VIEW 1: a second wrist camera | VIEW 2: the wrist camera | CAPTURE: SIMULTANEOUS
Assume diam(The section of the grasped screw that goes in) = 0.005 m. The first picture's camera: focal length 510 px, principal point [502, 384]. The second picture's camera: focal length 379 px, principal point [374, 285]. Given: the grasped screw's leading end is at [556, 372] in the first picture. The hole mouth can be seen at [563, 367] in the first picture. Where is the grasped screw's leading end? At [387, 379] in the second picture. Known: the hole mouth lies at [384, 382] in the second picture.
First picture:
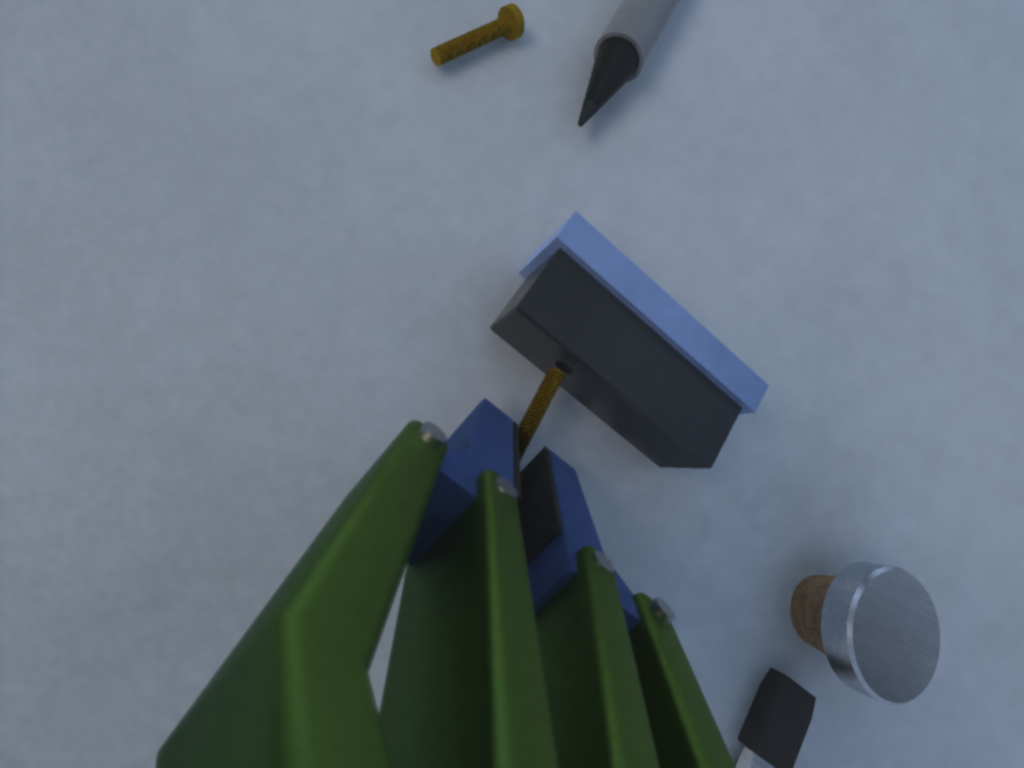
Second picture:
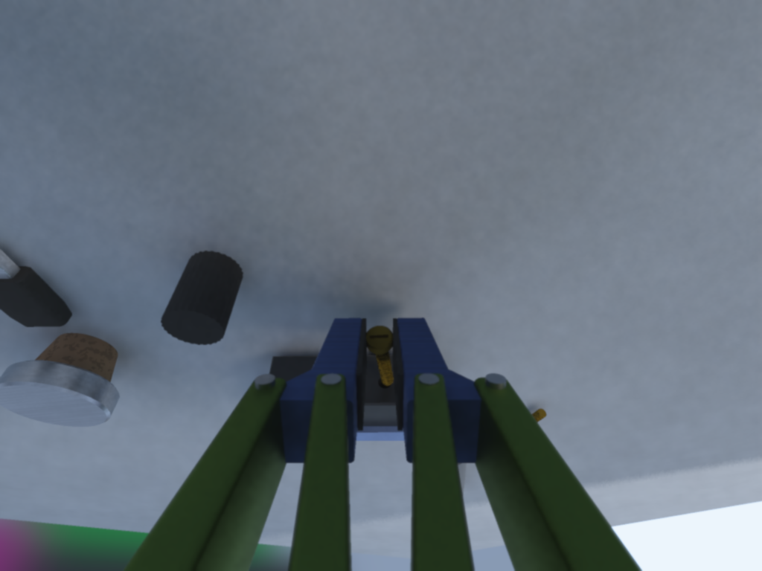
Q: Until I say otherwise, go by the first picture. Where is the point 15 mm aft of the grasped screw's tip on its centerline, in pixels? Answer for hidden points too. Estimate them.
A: [532, 418]

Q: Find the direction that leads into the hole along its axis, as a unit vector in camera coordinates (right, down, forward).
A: [0.55, -0.78, 0.30]

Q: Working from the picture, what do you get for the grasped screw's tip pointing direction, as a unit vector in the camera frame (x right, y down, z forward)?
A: [0.46, -0.82, 0.33]

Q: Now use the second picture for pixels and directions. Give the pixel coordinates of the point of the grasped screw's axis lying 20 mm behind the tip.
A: [382, 355]

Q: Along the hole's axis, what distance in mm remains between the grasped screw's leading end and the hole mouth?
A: 2.6 mm

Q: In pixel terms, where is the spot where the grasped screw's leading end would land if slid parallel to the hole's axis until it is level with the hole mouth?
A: [387, 383]

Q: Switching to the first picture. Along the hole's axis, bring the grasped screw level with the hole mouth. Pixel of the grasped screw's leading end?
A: [561, 365]

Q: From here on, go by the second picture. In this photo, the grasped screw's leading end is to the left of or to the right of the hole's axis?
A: Right

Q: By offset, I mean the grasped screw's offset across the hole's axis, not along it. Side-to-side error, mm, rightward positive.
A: 1.1 mm

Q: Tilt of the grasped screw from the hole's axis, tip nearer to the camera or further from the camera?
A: Further

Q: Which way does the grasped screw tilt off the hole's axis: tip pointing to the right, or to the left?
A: Right

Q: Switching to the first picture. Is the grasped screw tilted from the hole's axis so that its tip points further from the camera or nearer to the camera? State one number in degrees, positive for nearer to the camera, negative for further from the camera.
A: -1

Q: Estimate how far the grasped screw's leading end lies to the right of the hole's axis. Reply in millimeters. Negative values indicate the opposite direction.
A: -0.9

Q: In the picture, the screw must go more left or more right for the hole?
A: More right
